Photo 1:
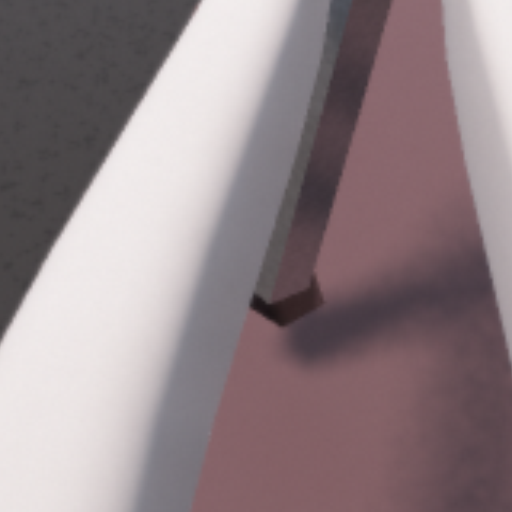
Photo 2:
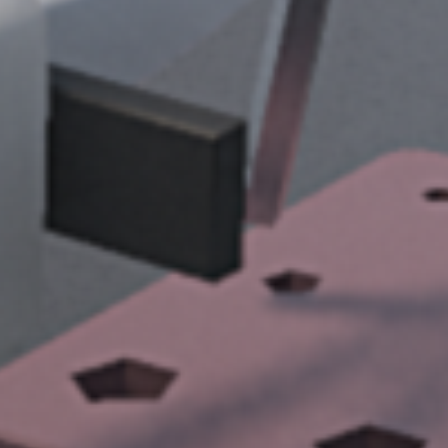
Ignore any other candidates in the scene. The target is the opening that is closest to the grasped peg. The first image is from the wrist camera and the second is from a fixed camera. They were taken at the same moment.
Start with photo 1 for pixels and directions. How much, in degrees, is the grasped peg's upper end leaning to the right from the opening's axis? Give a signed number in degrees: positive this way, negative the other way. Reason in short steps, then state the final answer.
Bottom at (272, 272)
30 mm back along its center line: (333, 50)
If it were straight, that would be at (251, 44)
The difference has a component of 80.5 px to the right
At about 11.01 px/mm, that's 80.5 / 11.01 = 7.3 mm
Its upper end leans asin(7.3 / 30) = 14° that way, so its bottom points to the left
=> 14
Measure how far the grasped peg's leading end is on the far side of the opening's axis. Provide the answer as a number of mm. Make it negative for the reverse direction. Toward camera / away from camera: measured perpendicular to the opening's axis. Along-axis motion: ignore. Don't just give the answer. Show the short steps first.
Photo 1: bottom at (272, 272), opening at (285, 293)
Photo 2: bottom at (256, 213), opening at (292, 282)
Let g be the gap along the axis, d the offset away from photo 1's camera, and s the offset to the right in photo 1
s ≈ -1.1 mm
In photo 1 it looks 2.2 mm out along the axis: 0.65 g + 0.76 d = 2.2
In photo 2 it looks 9.6 mm out along the axis: 0.92 g + 0.35 d - 0.17 s = 9.6
Solving: g = 13.5 mm, d = -8.7 mm
=> -8.7
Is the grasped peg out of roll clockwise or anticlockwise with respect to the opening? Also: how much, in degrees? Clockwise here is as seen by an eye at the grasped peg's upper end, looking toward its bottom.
0°
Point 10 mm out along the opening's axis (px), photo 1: (280, 230)
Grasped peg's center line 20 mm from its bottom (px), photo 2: (283, 88)
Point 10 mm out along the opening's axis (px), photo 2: (291, 217)
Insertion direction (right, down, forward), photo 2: [0.02, 0.95, 0.31]
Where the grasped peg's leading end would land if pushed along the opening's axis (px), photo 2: (258, 303)
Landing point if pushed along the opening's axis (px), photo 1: (281, 361)
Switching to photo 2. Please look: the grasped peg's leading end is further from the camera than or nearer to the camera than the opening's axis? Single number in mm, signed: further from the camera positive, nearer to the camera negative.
-7.5
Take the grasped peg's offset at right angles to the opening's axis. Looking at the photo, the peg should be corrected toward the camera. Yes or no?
No
